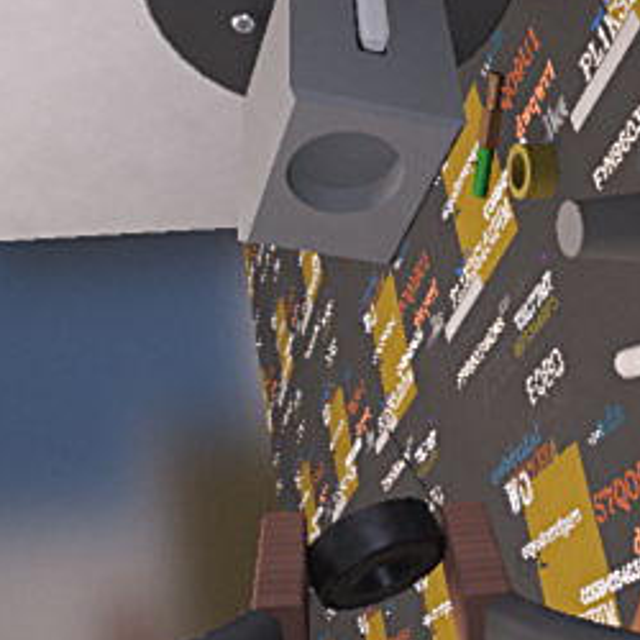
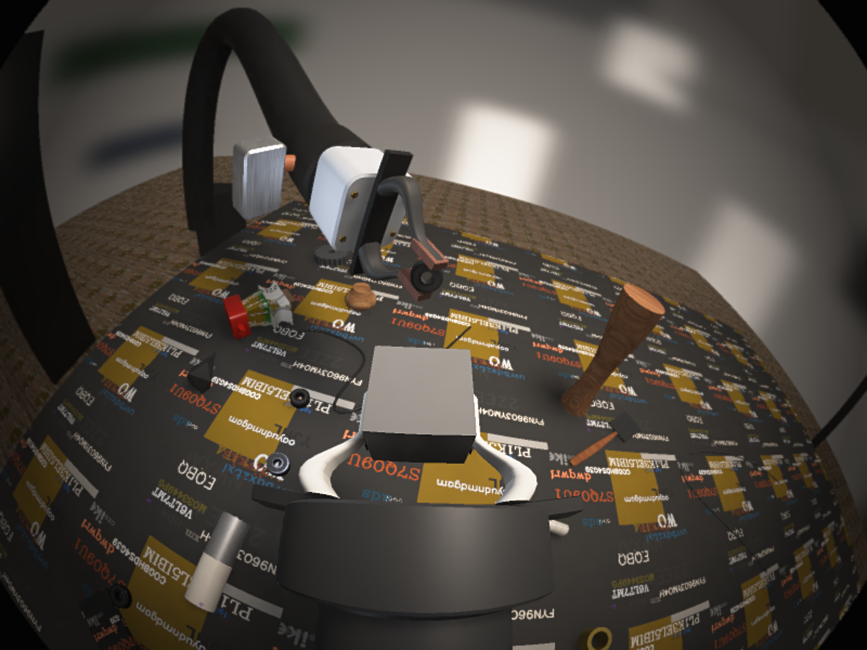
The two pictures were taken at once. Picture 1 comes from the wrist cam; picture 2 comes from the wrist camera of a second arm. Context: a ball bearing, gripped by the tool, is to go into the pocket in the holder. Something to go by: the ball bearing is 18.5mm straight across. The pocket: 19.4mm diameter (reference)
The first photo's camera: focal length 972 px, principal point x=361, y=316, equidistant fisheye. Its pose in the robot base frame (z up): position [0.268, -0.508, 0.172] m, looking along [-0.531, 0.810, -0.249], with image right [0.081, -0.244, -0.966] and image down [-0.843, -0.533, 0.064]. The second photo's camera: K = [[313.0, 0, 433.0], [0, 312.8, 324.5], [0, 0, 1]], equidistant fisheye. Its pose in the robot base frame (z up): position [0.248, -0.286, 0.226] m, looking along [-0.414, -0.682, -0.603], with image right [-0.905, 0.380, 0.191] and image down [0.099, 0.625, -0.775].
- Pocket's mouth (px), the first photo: x=344, y=174
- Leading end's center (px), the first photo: x=367, y=537
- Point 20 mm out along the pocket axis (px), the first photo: x=350, y=269
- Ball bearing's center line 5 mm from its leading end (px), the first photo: x=382, y=569
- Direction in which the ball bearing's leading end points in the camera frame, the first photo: [-0.40, -0.72, 0.56]
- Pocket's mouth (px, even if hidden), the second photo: x=413, y=365
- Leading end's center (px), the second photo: x=427, y=277
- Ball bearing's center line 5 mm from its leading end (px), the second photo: x=426, y=275
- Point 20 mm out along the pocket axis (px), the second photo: x=415, y=330
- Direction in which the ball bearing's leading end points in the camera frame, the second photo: [0.14, 0.46, -0.88]
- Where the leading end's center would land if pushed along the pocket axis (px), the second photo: x=423, y=367
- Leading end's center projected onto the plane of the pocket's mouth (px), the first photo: x=345, y=193
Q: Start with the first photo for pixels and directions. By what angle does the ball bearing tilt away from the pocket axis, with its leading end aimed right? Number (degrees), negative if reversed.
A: -20.5
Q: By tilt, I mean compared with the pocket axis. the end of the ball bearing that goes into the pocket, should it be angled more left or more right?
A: right
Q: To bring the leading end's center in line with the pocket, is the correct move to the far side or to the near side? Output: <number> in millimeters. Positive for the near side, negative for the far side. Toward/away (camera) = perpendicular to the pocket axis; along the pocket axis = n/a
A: 4.5
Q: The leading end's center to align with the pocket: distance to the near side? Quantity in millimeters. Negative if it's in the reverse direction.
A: 4.5
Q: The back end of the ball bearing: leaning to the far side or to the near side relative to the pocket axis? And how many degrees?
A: 1.2° to the near side
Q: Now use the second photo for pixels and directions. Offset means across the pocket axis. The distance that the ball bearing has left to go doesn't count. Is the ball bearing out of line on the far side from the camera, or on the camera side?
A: On the far side from the camera, 1.3 mm.
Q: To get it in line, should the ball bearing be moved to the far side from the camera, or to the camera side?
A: To the camera side, 1.3 mm.
